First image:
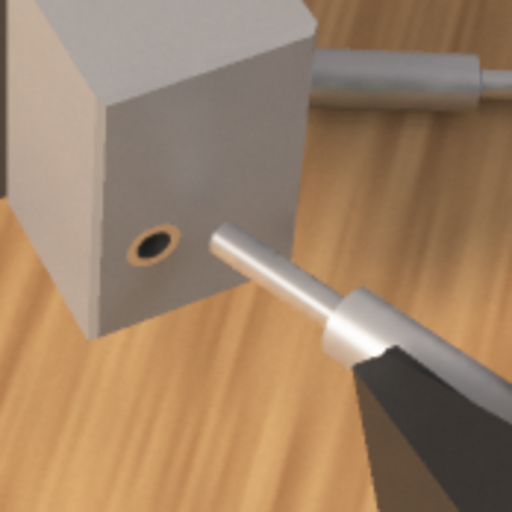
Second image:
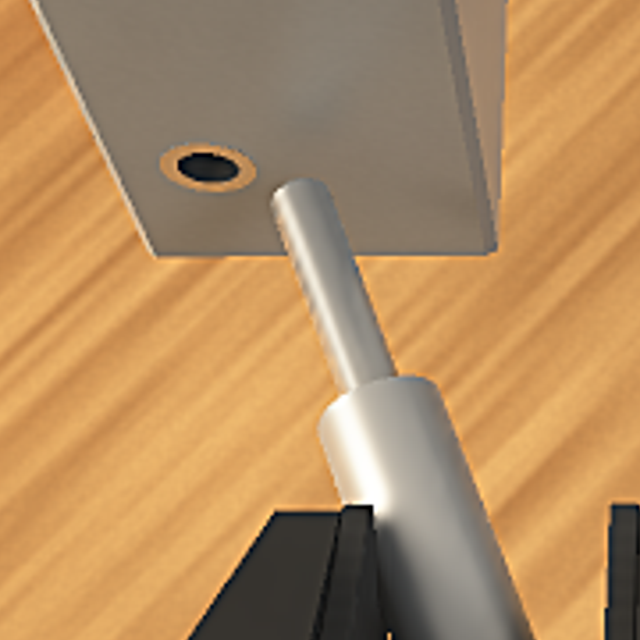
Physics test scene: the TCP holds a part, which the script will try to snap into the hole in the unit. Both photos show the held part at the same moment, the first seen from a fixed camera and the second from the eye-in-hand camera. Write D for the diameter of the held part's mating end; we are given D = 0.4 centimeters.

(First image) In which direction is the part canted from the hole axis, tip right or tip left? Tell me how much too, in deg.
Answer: Left, 21°
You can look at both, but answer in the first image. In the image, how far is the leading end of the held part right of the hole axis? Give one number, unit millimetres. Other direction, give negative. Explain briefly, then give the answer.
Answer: Tip at [217, 234], hole at [153, 245]
Gap along the axis ≈ 2.6 mm
Pushed straight in, it lands at [206, 217]
Its miss has a component of 59.7 px right
Scale that way ≈ 9.17 px/mm
Offset = 59.7 / 9.17 = 6.5 mm
Answer: 6.5
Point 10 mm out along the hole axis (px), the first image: [195, 312]
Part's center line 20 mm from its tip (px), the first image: [360, 330]
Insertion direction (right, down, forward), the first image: [-0.44, -0.60, 0.67]
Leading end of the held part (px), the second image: [297, 190]
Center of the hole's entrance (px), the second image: [208, 167]
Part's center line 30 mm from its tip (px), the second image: [439, 574]
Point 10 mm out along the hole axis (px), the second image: [195, 299]
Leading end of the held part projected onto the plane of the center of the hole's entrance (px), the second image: [299, 156]
